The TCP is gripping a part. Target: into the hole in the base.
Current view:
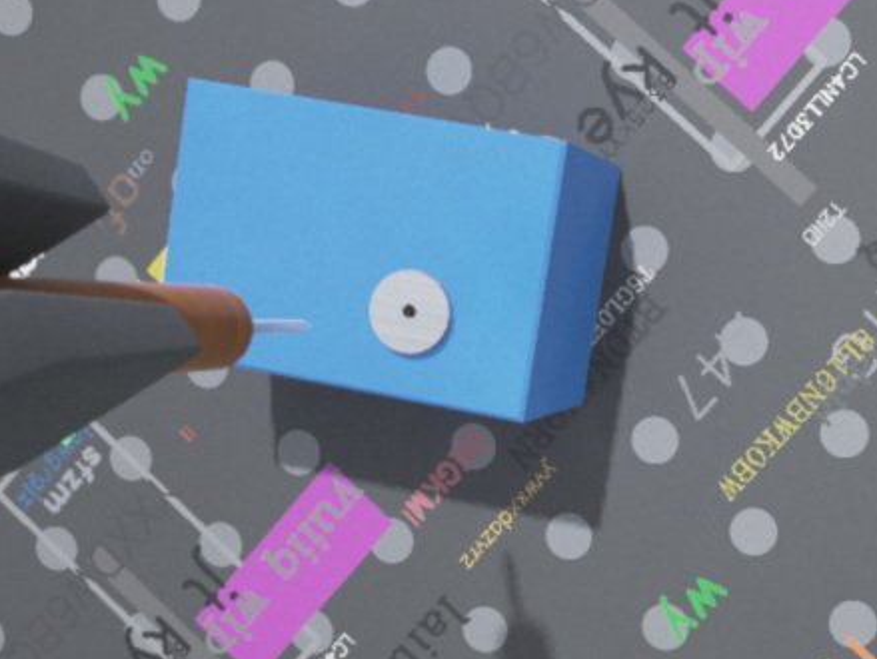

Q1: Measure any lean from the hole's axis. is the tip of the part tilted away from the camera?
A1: yes
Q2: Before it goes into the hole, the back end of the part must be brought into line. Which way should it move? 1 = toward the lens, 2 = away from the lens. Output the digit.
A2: 2
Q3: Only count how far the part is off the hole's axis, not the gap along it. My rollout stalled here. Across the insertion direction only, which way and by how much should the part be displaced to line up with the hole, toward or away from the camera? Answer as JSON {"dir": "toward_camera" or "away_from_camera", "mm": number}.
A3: {"dir": "toward_camera", "mm": 2.7}
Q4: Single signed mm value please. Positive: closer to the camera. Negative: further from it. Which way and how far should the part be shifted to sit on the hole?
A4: 2.7
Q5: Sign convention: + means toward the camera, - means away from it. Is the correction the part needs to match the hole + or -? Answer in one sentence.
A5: The correction is +.
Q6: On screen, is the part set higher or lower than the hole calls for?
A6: lower
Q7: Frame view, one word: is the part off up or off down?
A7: down
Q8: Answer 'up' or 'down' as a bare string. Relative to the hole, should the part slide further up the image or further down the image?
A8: up
